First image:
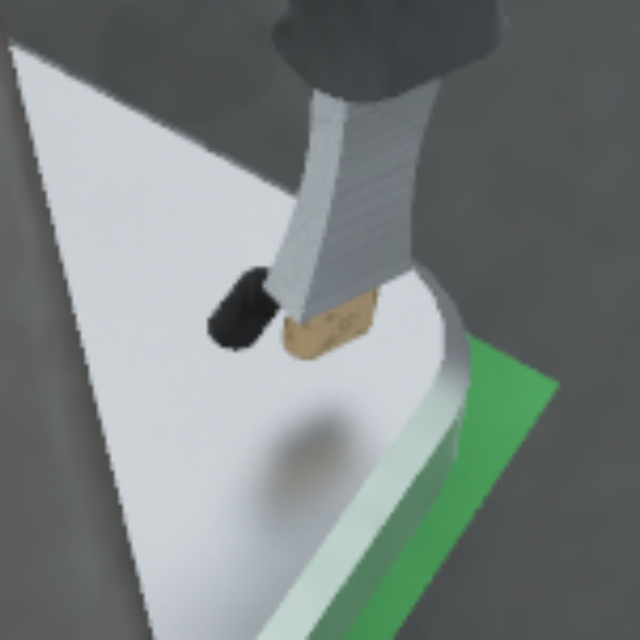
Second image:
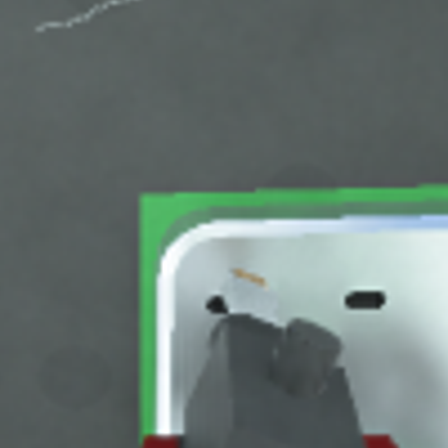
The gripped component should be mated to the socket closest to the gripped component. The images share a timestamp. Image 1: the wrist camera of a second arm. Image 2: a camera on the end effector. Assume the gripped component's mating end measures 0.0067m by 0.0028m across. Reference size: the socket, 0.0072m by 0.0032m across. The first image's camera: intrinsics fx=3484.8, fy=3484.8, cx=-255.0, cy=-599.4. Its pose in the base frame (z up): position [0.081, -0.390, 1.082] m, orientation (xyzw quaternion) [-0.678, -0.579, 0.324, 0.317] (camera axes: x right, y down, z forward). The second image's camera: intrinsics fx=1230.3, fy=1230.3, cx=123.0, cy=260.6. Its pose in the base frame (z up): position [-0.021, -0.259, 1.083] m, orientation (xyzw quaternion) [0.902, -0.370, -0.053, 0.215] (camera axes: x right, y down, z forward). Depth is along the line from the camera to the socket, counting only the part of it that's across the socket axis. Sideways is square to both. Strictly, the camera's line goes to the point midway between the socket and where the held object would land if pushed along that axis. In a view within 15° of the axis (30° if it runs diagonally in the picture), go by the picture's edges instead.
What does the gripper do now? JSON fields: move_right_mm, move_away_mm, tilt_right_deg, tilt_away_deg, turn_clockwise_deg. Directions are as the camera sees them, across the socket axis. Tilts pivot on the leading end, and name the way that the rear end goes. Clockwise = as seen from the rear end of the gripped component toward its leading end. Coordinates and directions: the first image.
{"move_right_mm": -5.2, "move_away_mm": 5.0, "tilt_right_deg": -2, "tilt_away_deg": -6, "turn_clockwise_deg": -22}
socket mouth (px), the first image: [248, 308]
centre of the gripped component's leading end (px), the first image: [326, 333]
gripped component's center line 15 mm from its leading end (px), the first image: [360, 168]
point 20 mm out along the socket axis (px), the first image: [273, 112]
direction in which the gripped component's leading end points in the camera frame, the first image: [-0.05, 0.83, 0.56]
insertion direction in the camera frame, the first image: [0.01, 0.78, 0.63]
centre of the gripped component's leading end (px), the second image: [248, 280]
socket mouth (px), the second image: [227, 304]
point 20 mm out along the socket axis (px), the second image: [245, 354]
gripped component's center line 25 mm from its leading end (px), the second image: [256, 343]
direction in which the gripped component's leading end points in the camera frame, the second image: [0.04, -0.36, 0.93]
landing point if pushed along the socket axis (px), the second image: [243, 268]
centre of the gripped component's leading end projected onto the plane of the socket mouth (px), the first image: [318, 385]
